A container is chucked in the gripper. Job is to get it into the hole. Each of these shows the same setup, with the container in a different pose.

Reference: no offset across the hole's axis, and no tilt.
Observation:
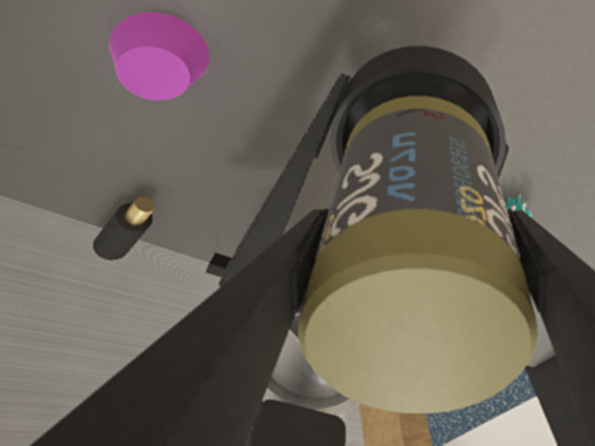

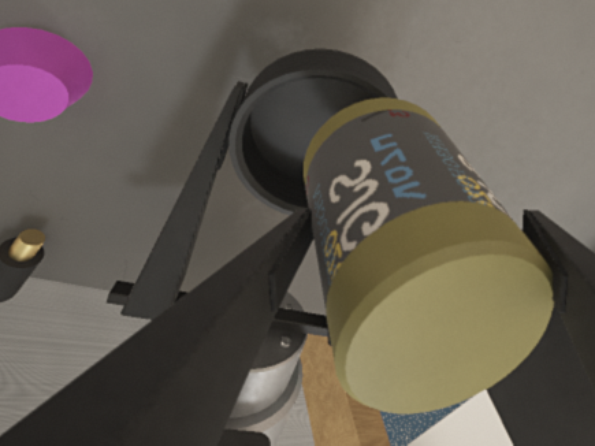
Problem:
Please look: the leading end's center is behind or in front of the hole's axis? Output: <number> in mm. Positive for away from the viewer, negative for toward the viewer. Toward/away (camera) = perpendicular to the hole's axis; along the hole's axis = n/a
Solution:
-1.6
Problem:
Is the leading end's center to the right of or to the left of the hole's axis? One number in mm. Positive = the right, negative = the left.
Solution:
20.9
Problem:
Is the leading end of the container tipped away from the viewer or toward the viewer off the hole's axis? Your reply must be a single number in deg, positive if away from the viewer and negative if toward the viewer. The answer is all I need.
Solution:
1
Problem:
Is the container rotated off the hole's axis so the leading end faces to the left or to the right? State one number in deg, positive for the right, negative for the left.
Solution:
-9
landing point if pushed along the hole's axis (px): (374, 145)
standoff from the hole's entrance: 11.4 mm

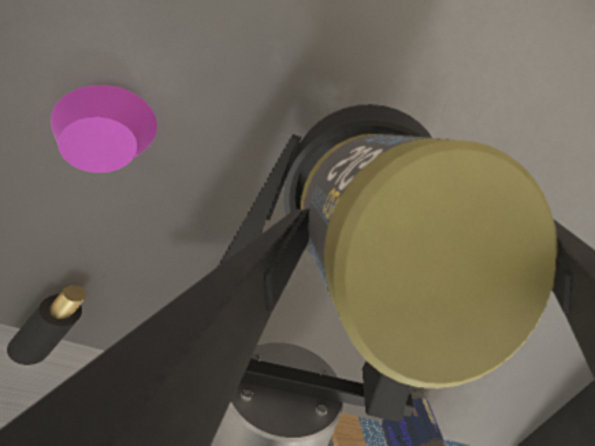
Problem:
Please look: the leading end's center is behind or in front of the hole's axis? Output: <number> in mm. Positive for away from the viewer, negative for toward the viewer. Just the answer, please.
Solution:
-3.9
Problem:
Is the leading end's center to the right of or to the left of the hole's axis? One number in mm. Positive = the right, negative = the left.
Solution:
0.8
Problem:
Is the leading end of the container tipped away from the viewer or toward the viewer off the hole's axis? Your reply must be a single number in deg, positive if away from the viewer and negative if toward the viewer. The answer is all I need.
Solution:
17
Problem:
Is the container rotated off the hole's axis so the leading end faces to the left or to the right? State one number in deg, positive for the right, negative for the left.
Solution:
-13
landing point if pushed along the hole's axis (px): (371, 191)
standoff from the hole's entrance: 10.6 mm

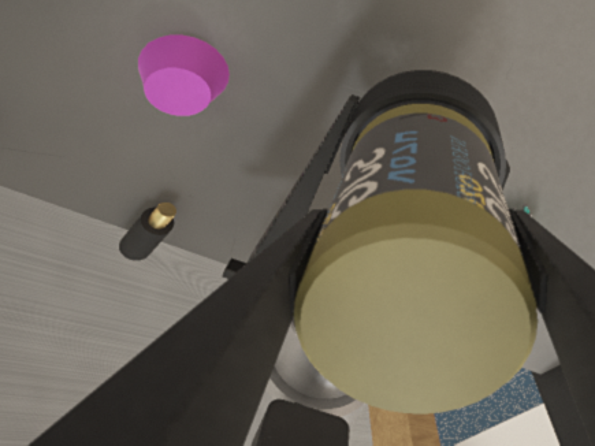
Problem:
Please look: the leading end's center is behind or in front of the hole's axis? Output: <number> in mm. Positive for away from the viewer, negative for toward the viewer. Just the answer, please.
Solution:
-7.6
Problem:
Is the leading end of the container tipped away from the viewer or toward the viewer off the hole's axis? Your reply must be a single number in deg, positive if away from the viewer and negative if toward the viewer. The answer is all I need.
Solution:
7
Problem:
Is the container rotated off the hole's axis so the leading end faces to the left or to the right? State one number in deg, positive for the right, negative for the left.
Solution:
-1
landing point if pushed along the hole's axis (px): (422, 152)
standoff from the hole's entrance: 11.5 mm

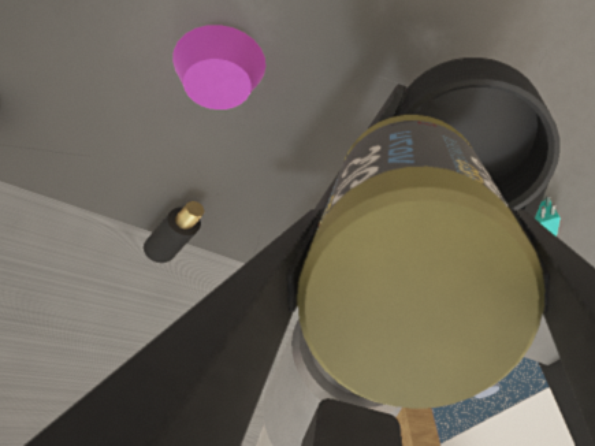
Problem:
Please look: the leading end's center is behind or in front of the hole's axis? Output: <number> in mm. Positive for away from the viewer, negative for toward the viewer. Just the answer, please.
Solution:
0.9
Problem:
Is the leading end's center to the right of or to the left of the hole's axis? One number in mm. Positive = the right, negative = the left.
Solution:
-26.0
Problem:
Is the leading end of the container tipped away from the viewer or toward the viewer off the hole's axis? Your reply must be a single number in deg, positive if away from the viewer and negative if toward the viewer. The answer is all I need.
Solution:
16
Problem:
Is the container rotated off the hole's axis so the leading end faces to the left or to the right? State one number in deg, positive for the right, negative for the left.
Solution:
-4
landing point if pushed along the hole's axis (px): (411, 164)
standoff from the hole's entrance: 12.3 mm

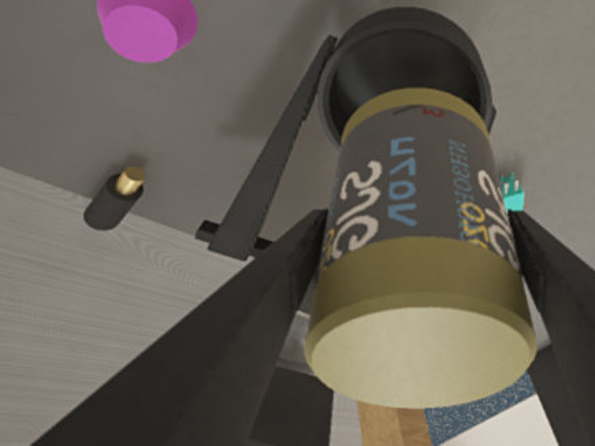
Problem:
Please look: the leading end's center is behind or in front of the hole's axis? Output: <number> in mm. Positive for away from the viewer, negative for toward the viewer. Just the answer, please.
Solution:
7.9
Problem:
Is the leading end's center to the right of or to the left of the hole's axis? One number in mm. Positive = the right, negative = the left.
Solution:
4.6
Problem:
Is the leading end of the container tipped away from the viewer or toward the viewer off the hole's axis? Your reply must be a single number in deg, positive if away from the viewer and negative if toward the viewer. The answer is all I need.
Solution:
-9
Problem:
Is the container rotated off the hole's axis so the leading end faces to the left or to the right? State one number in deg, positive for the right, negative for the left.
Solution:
-2
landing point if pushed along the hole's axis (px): (415, 126)
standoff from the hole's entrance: 15.0 mm

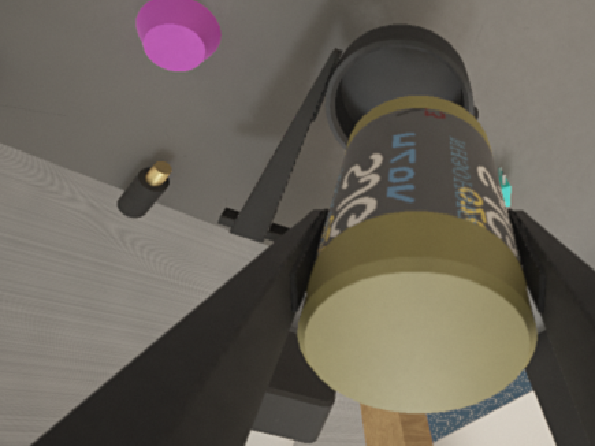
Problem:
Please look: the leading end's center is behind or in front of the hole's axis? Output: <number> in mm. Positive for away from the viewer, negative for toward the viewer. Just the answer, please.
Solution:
-1.9
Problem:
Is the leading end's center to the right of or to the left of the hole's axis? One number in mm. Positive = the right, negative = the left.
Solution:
8.8
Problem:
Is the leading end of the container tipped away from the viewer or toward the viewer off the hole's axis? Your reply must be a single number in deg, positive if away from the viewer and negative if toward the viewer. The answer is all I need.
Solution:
0
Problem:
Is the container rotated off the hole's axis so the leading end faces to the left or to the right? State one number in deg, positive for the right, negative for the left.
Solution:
0
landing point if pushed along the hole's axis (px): (418, 108)
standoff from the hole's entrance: 40.8 mm

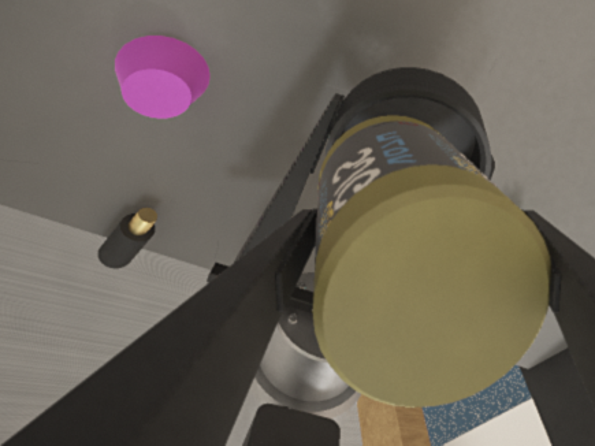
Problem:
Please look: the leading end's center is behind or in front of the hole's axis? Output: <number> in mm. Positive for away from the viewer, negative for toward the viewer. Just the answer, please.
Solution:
-0.6
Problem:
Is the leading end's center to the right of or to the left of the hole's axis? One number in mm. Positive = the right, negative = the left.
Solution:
-6.7
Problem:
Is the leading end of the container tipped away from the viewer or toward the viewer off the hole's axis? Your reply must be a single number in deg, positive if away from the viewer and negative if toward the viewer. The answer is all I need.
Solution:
17
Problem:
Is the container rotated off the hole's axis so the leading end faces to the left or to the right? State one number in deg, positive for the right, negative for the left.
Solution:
-11
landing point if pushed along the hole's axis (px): (392, 163)
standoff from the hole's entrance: 13.8 mm
